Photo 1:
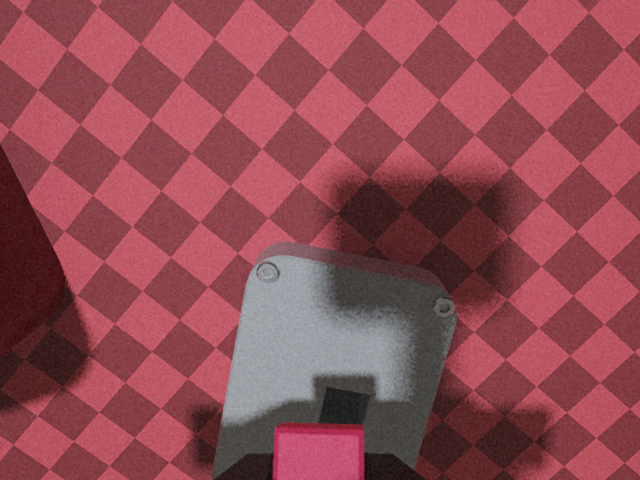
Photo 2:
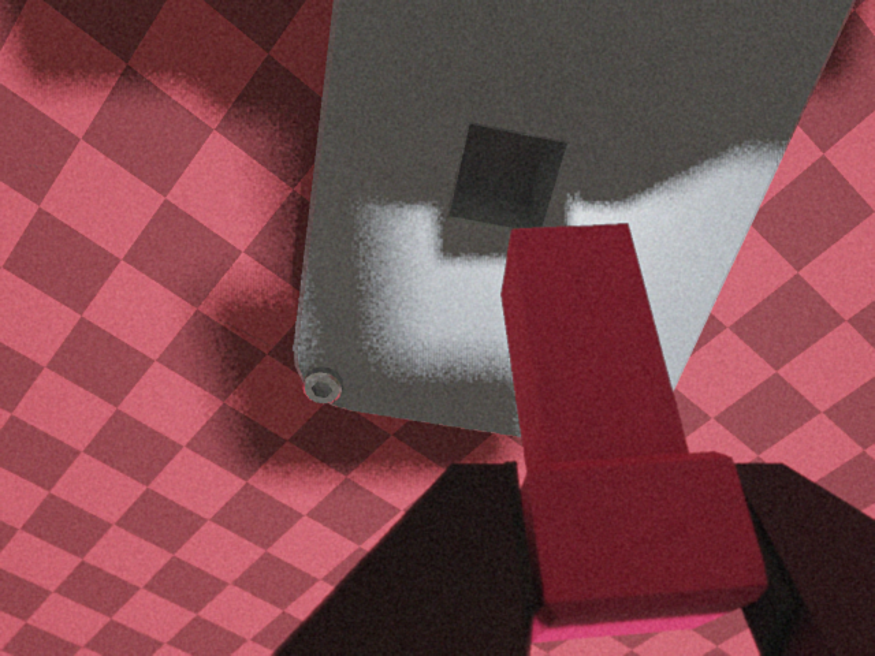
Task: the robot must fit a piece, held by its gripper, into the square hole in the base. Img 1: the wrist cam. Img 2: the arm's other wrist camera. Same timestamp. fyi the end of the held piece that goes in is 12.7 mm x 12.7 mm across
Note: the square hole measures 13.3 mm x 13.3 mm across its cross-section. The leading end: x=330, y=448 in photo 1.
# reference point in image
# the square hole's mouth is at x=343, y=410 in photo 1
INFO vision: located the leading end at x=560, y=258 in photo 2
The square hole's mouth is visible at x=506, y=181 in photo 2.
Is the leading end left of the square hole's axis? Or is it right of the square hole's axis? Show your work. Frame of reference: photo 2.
Leading end at x=560, y=258, square hole at x=506, y=181
Gap along the axis ≈ 20.2 mm
Pushed straight in, it lands at x=539, y=191
Its miss has a component of 29.1 px right
Scale that way ≈ 7.41 px/mm
Offset = 29.1 / 7.41 = 3.9 mm
Answer: Right
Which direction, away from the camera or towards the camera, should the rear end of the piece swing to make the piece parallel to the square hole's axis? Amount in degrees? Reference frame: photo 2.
Towards, 28°
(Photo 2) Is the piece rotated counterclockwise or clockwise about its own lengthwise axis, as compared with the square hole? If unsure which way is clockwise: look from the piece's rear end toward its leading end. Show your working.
Across its leading end, its midline runs from x=504, y=261 to x=614, y=254
Matched to the square hole, that would run from x=507, y=254 to x=611, y=261
So it's rolled about 12° counterclockwise
Answer: Counterclockwise
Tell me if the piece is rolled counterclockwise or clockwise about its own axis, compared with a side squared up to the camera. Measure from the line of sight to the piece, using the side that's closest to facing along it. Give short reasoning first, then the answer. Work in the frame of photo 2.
Across its leading end, its midline runs from x=504, y=261 to x=614, y=254
Square to the camera, that would run from x=505, y=269 to x=616, y=246
So it's rolled about 15° clockwise
Answer: Clockwise
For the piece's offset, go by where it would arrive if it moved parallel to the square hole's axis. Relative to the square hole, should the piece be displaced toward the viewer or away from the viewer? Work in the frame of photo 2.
Toward the viewer
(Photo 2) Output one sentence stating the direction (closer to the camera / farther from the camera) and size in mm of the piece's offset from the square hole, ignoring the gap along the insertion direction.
The piece is 2.7 mm farther from the camera.
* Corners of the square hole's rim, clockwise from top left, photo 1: x=326, y=387, x=370, y=395, x=360, y=433, x=317, y=425
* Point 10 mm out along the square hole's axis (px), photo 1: x=345, y=430
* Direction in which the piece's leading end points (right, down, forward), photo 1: [0.08, 0.24, 0.97]
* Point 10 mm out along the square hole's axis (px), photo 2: x=513, y=211
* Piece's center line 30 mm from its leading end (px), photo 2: x=612, y=520
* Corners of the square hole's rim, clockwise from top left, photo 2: x=469, y=124, x=567, y=144, x=540, y=234, x=449, y=217
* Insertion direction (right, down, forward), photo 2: [0.00, -0.53, 0.85]
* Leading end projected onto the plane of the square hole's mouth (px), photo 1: x=328, y=406
